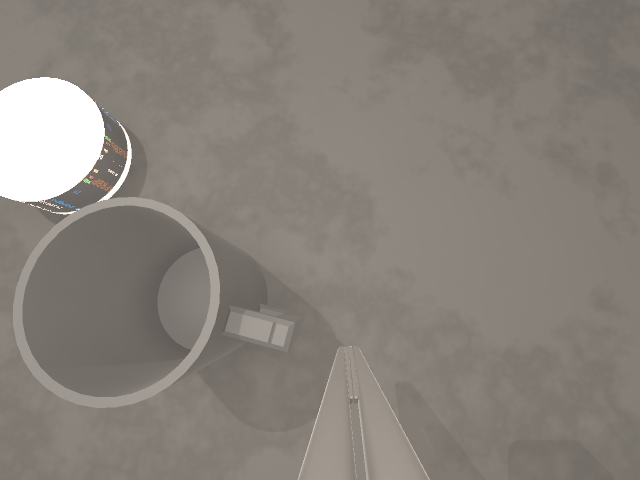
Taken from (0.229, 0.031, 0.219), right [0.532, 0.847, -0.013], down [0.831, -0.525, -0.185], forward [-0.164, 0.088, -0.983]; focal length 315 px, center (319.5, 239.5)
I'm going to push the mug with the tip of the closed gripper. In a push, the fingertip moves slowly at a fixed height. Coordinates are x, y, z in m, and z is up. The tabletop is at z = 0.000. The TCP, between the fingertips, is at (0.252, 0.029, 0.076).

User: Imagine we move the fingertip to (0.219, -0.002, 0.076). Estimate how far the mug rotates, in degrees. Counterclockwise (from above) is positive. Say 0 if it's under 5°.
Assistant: 0

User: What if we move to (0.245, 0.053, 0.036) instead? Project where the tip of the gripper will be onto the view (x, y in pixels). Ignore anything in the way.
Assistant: (371, 303)

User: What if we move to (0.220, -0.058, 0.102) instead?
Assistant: (91, 417)
